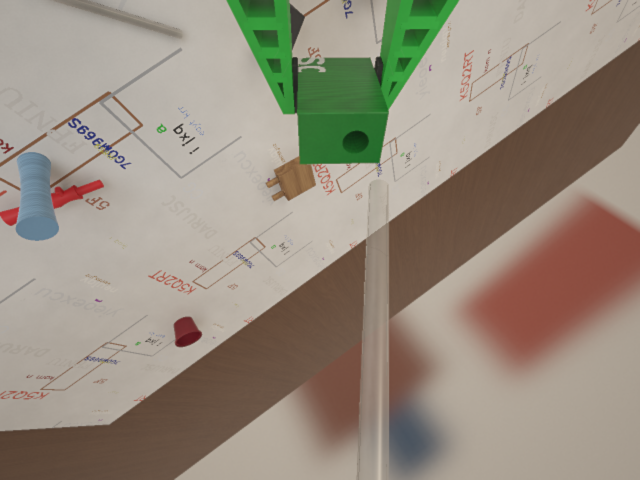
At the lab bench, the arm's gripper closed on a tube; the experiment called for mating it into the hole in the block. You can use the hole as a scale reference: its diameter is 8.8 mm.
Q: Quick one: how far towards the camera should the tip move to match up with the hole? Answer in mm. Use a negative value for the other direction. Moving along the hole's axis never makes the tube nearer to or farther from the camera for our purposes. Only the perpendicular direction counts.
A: -0.3
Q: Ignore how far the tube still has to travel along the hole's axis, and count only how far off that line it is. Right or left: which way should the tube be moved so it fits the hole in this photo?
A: left
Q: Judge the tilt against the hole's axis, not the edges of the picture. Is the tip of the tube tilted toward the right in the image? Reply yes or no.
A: yes
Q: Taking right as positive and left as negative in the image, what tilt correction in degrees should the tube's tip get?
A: -11°
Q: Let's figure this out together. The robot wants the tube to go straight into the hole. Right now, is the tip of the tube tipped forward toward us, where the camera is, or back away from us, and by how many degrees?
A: Forward toward us, 8 degrees.
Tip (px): [378, 185]
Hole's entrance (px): [355, 142]
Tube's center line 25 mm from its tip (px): [376, 267]
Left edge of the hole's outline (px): [342, 145]
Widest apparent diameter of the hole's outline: 27 px
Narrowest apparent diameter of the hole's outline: 22 px
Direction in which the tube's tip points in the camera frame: [0.11, -0.85, 0.51]
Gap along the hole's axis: 23.4 mm
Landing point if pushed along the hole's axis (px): [367, 138]
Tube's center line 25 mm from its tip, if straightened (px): [395, 258]
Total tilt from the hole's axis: 13°
